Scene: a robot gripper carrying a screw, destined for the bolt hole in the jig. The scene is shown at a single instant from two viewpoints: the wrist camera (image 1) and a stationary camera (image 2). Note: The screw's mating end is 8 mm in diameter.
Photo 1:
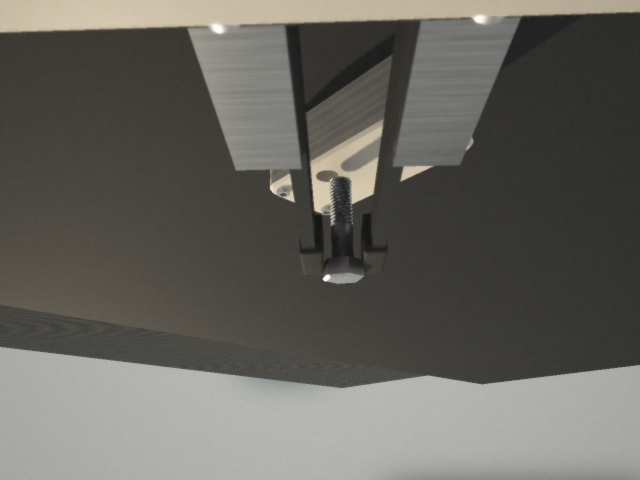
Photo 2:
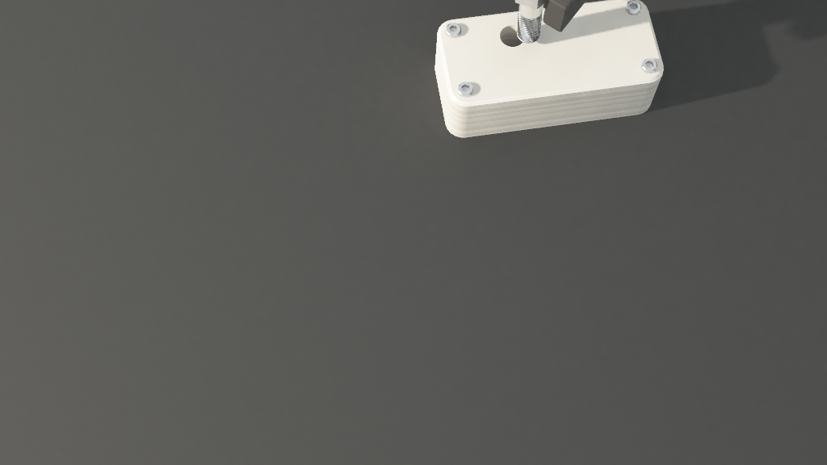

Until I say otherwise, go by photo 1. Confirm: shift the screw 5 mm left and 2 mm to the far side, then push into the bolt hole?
Not yet. Swing the screw's rear end 6 degrees to the near side, pivoting on its tip. Then make that move, and push it straight in.
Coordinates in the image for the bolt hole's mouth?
[327, 176]
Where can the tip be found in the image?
[340, 180]
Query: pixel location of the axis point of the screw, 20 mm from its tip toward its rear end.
[341, 232]
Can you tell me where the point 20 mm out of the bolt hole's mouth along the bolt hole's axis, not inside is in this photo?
[328, 225]
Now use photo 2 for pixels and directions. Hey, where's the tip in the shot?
[528, 33]
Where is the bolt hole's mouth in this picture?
[512, 36]
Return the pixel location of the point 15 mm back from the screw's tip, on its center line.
[530, 12]
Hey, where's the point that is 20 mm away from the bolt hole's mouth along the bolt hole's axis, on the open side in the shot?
[517, 3]
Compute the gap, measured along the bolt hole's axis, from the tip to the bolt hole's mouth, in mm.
3
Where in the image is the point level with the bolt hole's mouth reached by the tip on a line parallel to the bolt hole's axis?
[527, 38]
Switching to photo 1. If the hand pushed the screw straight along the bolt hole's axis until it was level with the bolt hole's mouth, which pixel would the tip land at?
[340, 172]
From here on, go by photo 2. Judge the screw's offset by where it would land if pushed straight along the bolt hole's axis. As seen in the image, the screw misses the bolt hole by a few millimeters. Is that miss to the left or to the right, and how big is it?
To the right, 5 mm
